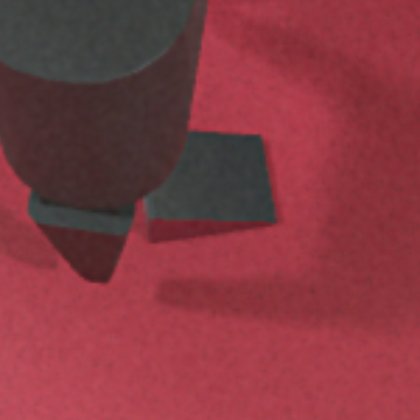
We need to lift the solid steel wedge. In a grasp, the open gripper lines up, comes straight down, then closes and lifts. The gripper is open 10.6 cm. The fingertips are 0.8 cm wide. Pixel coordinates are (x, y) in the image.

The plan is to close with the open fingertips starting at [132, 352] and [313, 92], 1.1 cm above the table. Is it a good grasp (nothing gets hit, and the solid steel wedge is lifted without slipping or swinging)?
No
